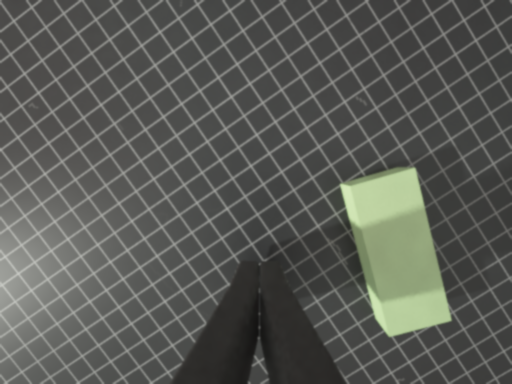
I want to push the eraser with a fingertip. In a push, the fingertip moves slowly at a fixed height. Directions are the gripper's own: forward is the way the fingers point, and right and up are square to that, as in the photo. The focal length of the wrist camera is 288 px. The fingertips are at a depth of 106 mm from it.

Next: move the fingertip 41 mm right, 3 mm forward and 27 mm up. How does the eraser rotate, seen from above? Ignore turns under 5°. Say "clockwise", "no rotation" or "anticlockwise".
clockwise
